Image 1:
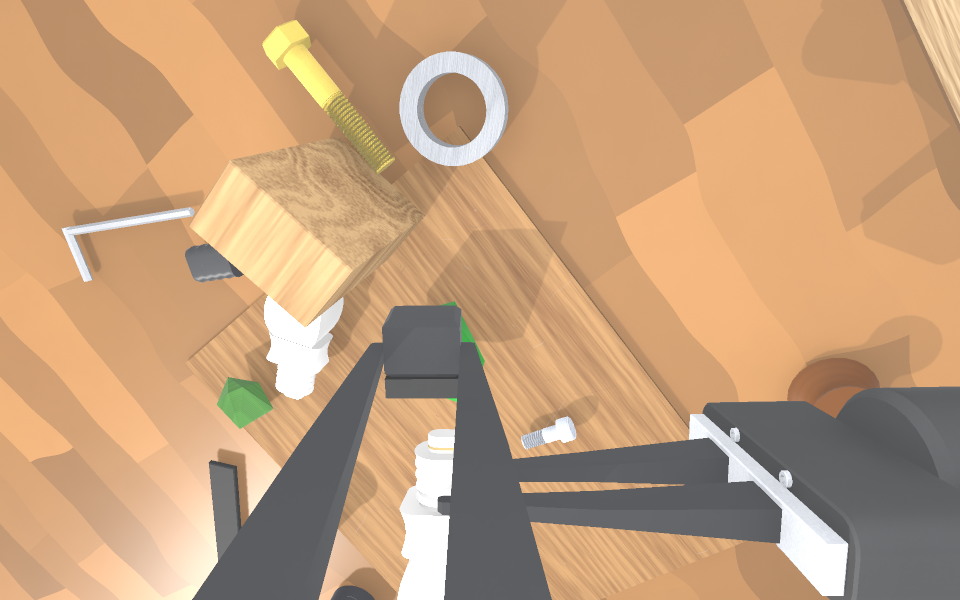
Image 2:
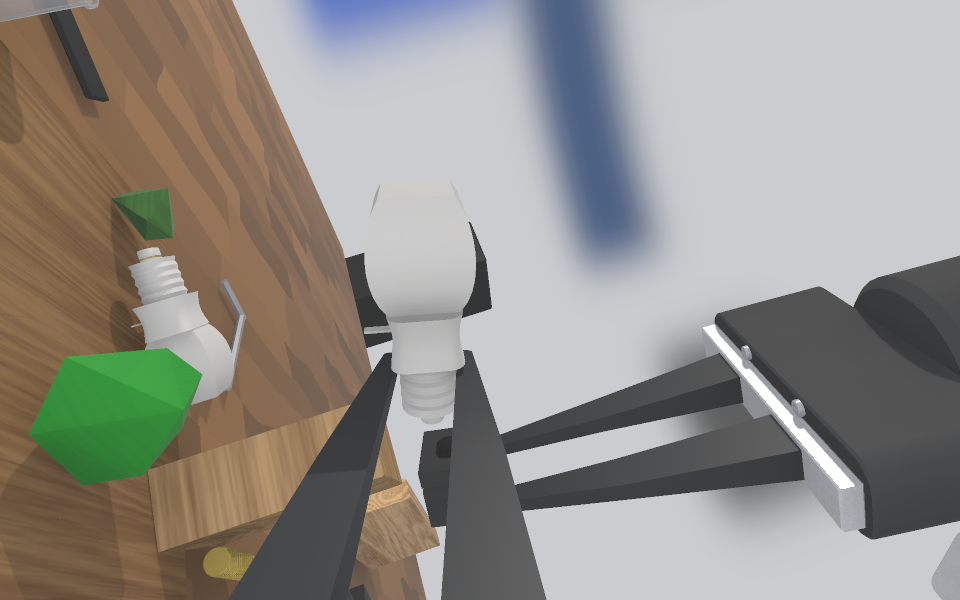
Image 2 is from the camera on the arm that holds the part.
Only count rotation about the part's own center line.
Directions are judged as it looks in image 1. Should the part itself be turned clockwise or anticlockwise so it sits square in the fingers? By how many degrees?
anticlockwise, 6.1 degrees
